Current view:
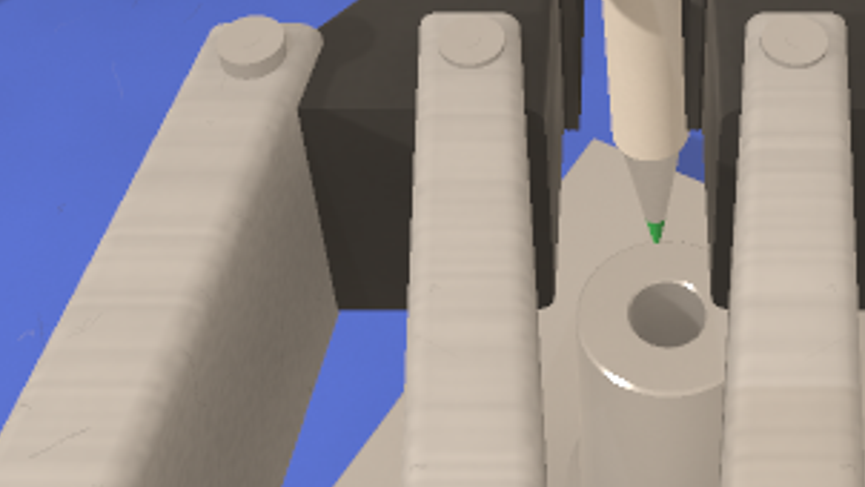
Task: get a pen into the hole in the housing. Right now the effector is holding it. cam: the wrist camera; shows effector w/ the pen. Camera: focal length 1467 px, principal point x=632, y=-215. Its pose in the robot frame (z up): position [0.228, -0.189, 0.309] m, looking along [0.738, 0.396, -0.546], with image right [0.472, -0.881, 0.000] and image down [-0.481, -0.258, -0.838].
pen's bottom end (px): x=656, y=240
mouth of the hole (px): x=667, y=312
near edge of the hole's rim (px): x=667, y=345
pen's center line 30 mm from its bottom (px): x=646, y=57
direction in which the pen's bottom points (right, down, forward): [0.05, 0.84, 0.54]
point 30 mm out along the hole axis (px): x=671, y=134
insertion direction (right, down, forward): [0.00, 0.84, 0.55]
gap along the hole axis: 6 mm
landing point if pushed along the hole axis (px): x=656, y=271
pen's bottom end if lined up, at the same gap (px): x=668, y=281

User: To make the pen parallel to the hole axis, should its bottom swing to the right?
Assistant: no

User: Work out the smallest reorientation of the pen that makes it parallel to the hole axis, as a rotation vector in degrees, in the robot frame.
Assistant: [2, 1, 0]

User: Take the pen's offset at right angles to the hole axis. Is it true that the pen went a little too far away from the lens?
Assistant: Yes

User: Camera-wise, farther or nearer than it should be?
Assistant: Farther

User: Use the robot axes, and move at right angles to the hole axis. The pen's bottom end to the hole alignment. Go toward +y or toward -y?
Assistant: -y

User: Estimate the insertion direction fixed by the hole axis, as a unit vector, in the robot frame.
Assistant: [0.00, 0.00, -1.00]

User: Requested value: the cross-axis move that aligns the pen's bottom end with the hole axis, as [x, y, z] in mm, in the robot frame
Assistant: [-4.7, -4.0, 0.0]

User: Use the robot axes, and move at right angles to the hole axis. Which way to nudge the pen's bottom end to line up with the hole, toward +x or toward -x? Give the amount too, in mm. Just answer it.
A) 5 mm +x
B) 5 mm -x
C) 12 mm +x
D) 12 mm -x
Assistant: B
